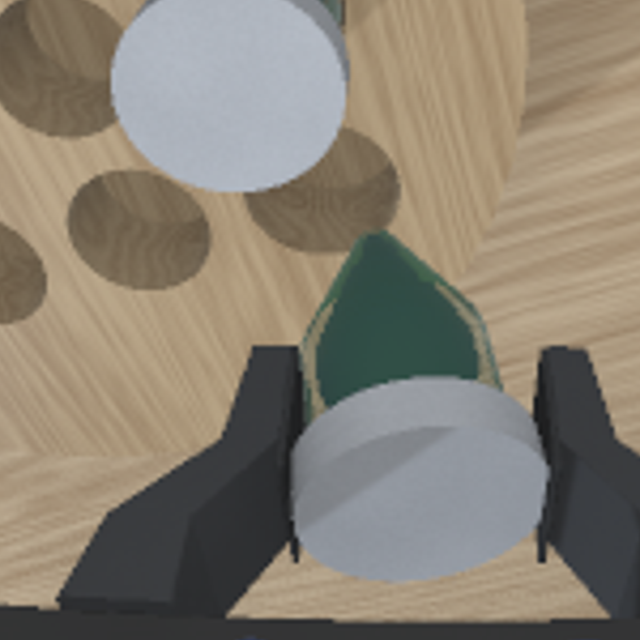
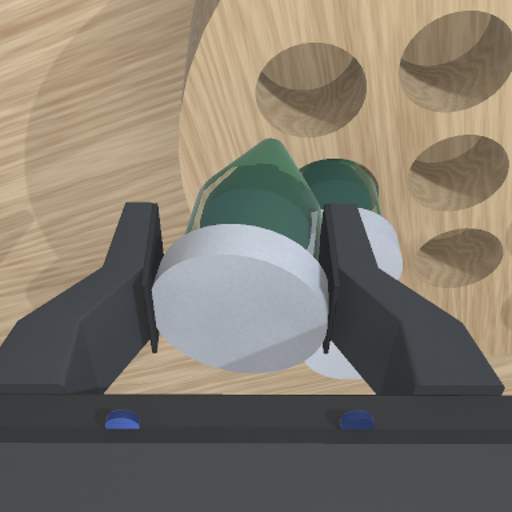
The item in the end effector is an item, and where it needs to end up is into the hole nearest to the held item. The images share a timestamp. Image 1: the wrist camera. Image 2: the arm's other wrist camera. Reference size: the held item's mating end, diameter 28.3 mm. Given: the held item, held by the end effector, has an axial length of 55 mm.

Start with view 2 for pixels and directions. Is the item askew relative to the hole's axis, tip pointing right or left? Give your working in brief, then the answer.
Tip at x=271, y=150
50 mm back along its center line: x=240, y=299
If it were straight, that would be at x=279, y=308
The difference has a component of 36.7 px left
At about 5.13 px/mm, that's 36.7 / 5.13 = 7.2 mm
Its tail end leans asin(7.2 / 50) = 8° that way, so its tip points right
Answer: Right
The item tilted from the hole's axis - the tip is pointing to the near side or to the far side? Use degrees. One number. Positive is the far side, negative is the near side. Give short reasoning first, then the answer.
Tip at x=271, y=150
50 mm back along its center line: x=240, y=299
If it were straight, that would be at x=279, y=308
The difference has a component of 9.6 px to the near side
At about 3.26 px/mm, that's 9.6 / 3.26 = 2.9 mm
Its tail end leans asin(2.9 / 50) = 3° that way, so its tip points to the far side
Answer: 3
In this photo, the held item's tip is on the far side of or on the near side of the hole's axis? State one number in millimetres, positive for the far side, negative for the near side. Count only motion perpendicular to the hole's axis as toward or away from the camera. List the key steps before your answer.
View 2: tip at x=271, y=150, hole at x=310, y=92
View 1: tip at x=375, y=245, hole at x=321, y=191
Let g be the gap along the axis, d the offset away from view 2's camera, and s the offset to the right in view 2
s ≈ -11.4 mm
In view 2 it looks 12.4 mm out along the axis: 0.55 g + 0.83 d + 0.05 s = 12.4
In view 1 it looks 7.6 mm out along the axis: 0.56 g - 0.79 d + 0.26 s = 7.6
Solving: g = 21.1 mm, d = 1.6 mm
Answer: 1.6
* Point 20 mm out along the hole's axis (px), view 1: x=311, y=256
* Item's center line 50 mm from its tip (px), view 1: x=418, y=482
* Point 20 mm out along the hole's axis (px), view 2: x=316, y=138
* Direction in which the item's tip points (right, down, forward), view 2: [0.15, -0.67, 0.73]
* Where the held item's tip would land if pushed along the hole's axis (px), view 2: x=269, y=102
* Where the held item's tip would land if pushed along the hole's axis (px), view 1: x=379, y=178
